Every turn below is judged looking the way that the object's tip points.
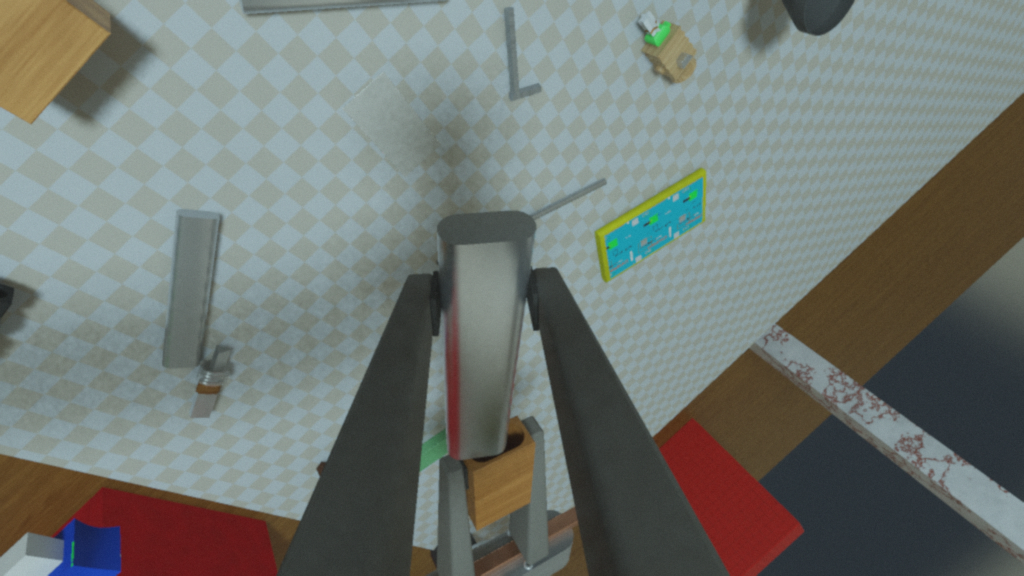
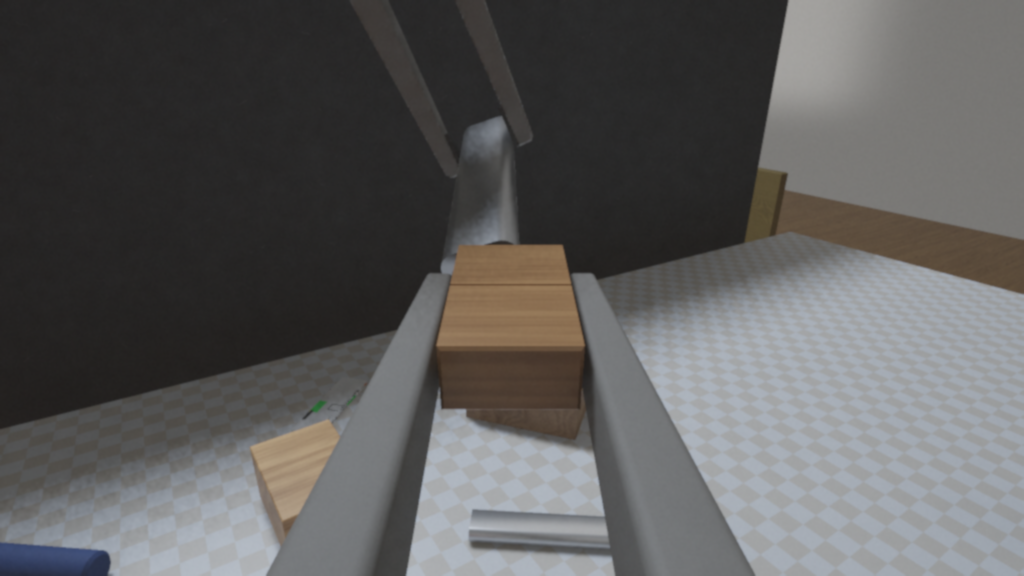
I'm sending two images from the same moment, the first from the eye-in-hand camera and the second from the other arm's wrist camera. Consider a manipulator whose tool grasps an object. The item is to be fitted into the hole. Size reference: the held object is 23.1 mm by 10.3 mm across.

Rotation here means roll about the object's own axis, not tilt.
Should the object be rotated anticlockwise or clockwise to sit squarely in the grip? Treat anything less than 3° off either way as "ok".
Clockwise
